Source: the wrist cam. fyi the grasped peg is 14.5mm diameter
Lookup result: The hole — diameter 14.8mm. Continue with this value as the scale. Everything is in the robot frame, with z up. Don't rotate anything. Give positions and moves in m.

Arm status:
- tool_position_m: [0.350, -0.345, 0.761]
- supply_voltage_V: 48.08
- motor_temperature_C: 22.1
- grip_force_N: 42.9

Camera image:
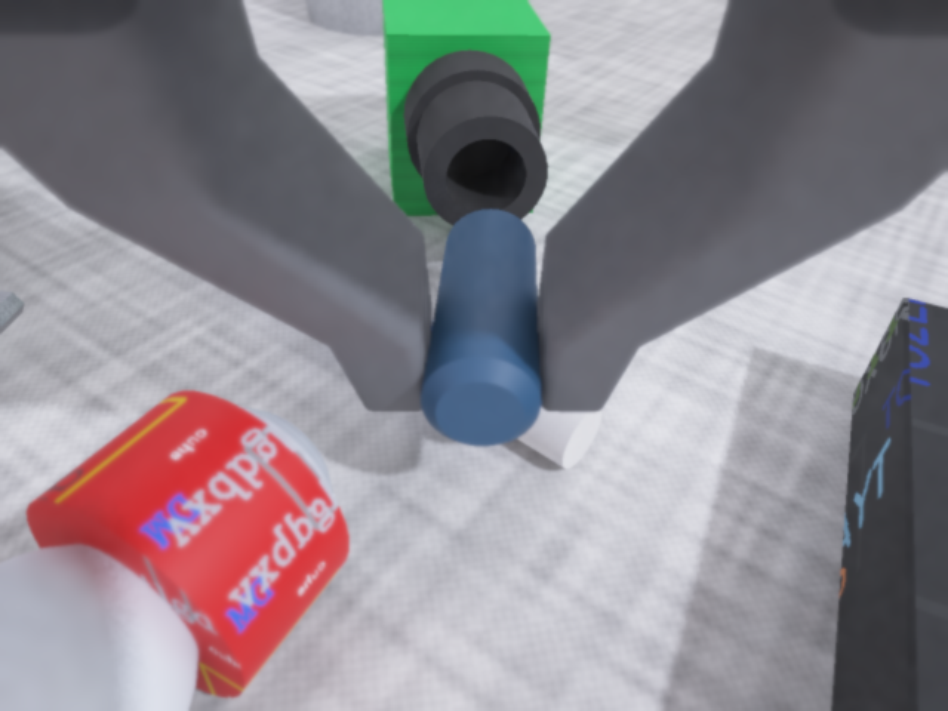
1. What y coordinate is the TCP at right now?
-0.345
